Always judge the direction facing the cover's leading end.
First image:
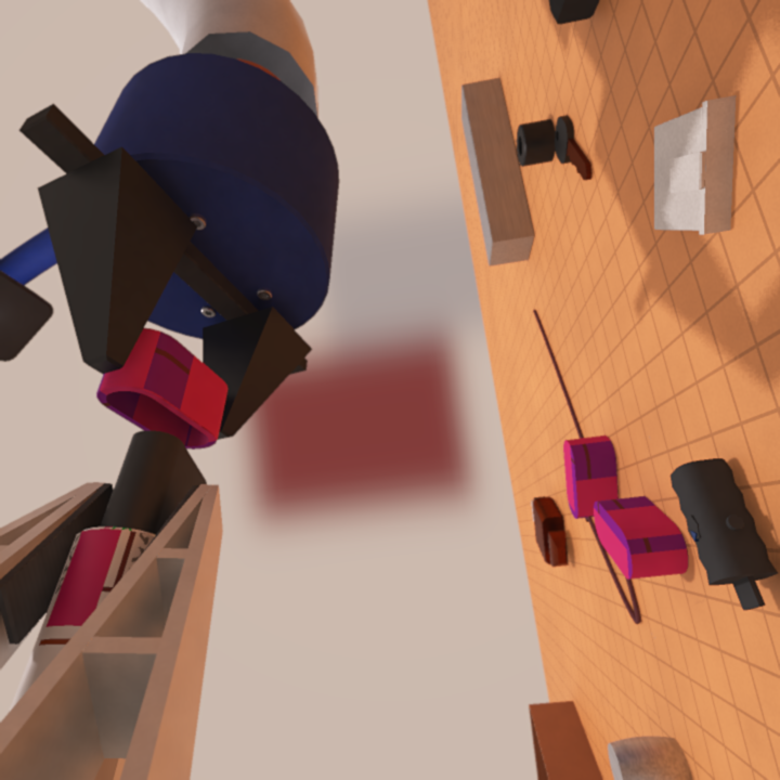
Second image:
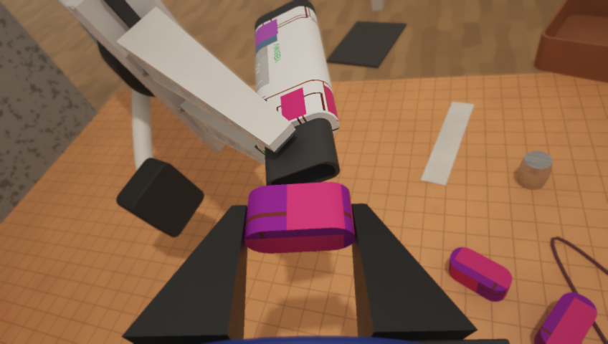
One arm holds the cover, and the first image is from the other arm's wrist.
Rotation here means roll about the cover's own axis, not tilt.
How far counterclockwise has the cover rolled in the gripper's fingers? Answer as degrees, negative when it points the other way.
-4.7
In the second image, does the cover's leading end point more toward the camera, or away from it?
Away
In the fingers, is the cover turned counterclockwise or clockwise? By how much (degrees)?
4.7° clockwise
